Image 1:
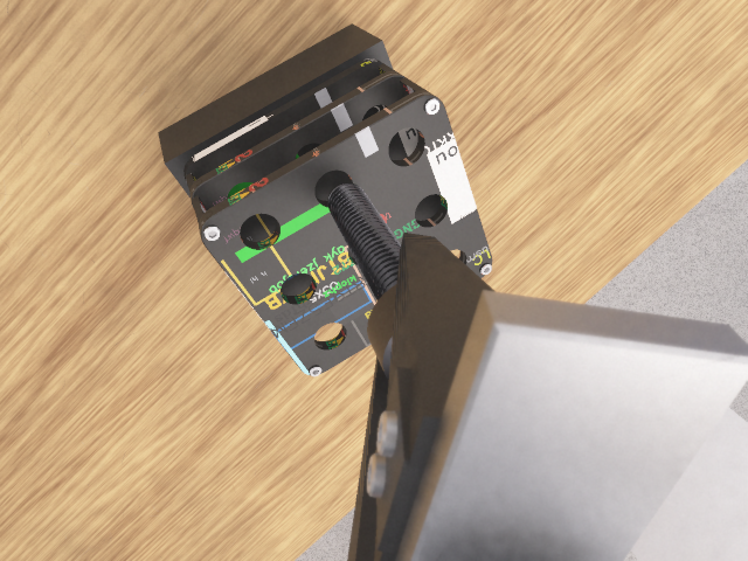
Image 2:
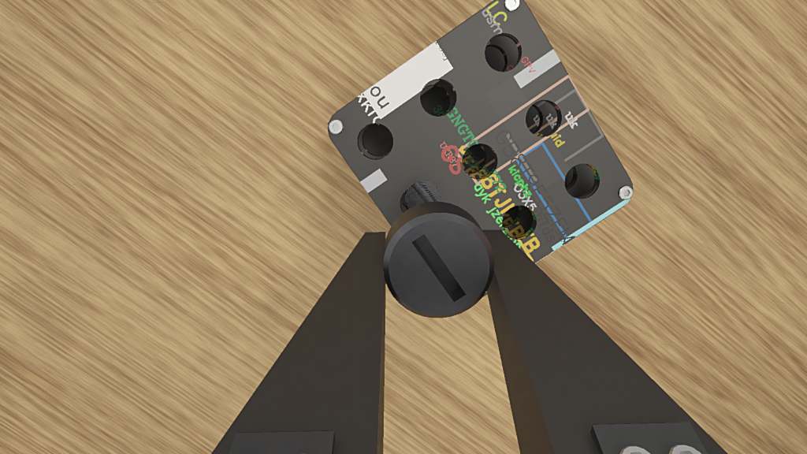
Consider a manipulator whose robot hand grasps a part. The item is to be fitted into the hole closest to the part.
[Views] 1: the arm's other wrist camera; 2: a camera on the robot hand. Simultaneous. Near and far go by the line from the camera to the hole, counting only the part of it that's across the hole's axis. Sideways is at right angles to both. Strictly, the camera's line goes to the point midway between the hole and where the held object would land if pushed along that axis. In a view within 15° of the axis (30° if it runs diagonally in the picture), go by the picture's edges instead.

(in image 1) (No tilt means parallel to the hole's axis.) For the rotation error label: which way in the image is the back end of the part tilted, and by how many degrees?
Left, 3°
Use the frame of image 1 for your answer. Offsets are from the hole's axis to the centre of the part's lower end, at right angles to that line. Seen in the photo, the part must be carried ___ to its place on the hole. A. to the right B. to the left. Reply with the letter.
B
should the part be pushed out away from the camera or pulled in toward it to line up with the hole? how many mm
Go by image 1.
pulled in toward the camera, 3.8 mm
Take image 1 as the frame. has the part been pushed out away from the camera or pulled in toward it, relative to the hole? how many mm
pushed out away from the camera, 3.8 mm
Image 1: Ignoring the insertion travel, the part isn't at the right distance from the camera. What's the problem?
It's too far from the camera.
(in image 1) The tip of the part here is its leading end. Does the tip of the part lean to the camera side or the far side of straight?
It leans to the far side, by 3°.
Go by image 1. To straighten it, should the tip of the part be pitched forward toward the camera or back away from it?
The tip should be pitched forward toward the camera.
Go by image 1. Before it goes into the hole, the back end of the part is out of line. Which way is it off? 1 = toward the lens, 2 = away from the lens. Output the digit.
1
